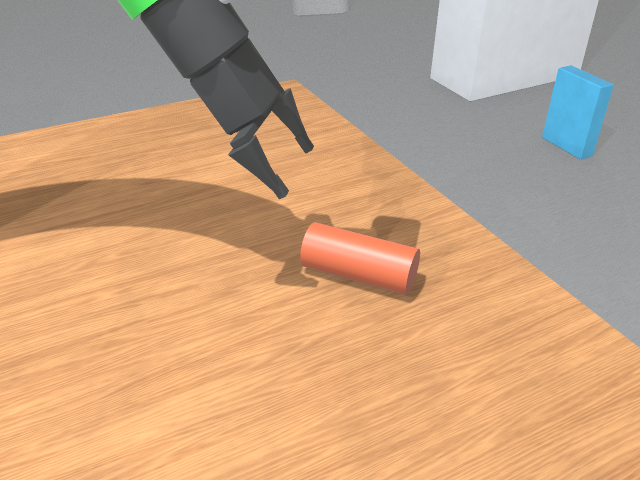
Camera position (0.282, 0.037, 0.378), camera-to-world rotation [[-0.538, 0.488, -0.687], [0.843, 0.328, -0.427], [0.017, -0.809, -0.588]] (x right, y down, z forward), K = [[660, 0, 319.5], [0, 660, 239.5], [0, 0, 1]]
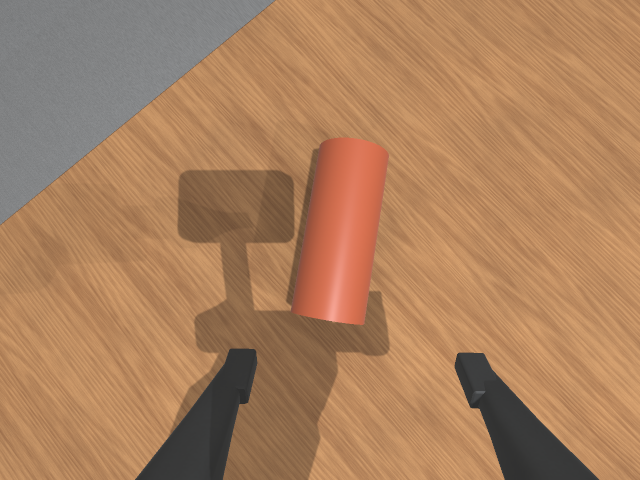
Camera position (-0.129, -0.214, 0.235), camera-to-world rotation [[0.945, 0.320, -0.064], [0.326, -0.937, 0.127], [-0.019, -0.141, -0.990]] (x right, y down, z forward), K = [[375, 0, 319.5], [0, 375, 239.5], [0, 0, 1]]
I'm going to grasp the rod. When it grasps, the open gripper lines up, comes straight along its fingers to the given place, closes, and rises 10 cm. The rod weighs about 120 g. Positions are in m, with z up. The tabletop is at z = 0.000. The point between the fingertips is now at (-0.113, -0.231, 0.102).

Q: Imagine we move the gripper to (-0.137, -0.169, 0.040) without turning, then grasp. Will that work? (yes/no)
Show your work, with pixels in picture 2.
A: Open fingertips: (276, 208) and (405, 209)
Their height above the table: 0.040 m
Way in: clear.
The fingers overlap it by 0.004 m from their tips.
They meet a corner or a slope.
That's too steep for friction to hold.
Answer: no

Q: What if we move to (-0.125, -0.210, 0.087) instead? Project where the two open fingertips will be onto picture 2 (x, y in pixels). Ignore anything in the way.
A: (254, 286) and (428, 289)

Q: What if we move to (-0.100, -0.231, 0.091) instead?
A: (294, 363) and (479, 367)

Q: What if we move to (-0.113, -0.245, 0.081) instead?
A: (254, 382) and (426, 385)

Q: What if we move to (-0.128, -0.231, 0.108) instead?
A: (209, 343) and (416, 347)

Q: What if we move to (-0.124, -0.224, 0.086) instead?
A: (244, 320) and (418, 323)

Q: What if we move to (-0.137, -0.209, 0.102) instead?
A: (214, 272) and (405, 274)

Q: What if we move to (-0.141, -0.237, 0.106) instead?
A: (171, 345) and (373, 349)

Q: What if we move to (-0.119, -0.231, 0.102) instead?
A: (239, 349) and (436, 353)
